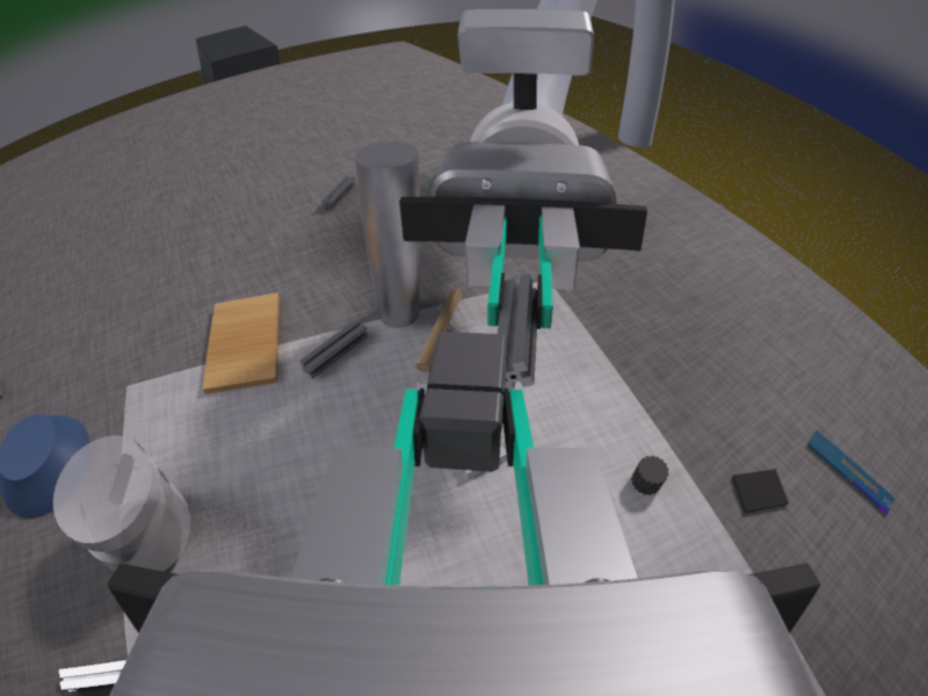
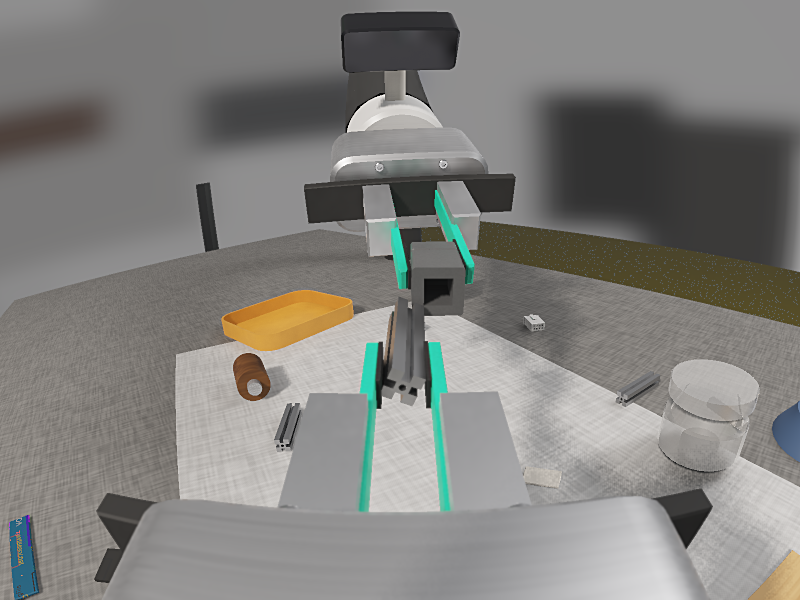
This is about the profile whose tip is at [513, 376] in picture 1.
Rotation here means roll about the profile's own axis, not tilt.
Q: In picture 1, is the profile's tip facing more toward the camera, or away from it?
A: toward
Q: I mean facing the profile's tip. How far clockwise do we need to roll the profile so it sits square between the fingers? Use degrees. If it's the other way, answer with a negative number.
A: 22
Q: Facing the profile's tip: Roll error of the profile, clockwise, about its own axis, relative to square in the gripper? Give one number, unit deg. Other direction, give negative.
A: -22
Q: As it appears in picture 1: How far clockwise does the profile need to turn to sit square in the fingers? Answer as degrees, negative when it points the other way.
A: 22
